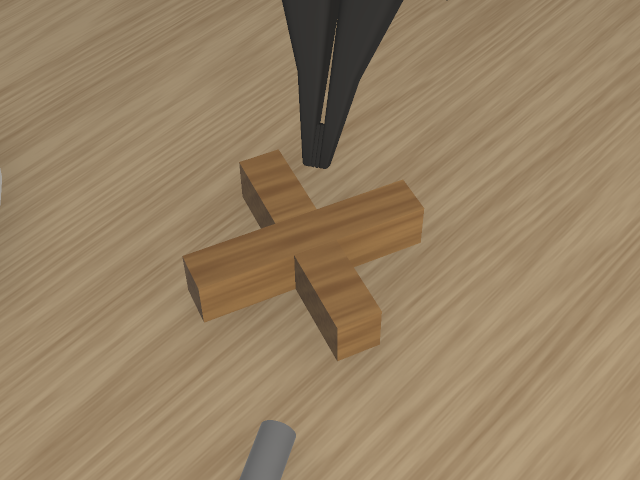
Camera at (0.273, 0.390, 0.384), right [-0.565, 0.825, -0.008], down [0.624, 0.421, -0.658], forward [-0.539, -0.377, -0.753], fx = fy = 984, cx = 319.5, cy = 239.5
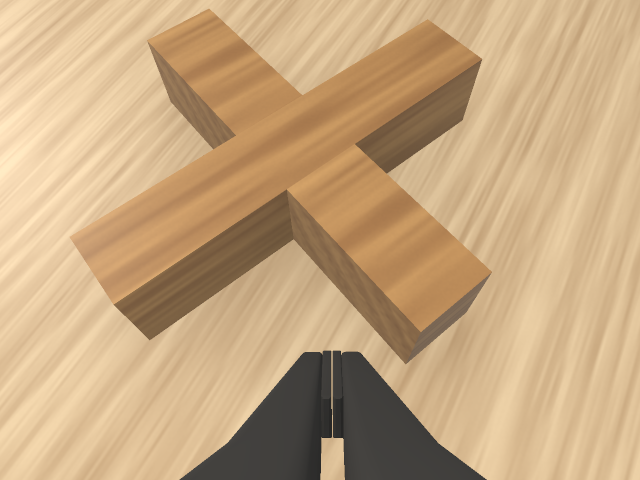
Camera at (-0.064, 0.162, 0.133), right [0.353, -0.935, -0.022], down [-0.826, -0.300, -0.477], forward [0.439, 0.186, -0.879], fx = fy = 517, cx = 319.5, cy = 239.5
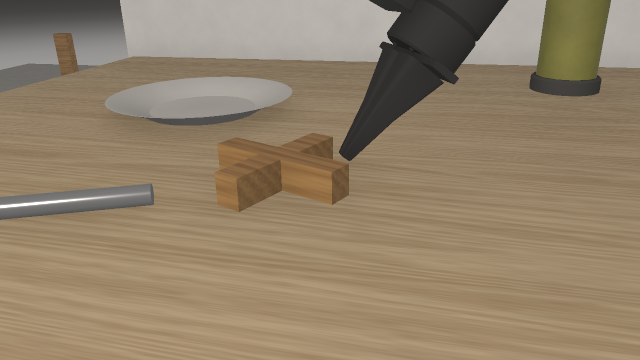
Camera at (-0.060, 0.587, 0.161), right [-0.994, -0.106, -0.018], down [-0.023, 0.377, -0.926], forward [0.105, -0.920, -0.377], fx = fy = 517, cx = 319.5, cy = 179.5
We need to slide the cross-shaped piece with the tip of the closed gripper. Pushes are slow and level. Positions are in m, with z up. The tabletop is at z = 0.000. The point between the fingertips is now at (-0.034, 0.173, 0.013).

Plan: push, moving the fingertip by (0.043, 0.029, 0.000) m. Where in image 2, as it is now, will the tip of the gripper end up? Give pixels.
(287, 187)

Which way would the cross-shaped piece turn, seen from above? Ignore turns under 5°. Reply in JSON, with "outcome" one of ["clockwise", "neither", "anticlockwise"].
{"outcome": "neither"}

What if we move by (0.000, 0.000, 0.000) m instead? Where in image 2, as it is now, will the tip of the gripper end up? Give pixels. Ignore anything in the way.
(331, 368)

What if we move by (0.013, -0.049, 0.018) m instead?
(591, 367)

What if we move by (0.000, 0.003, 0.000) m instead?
(321, 363)
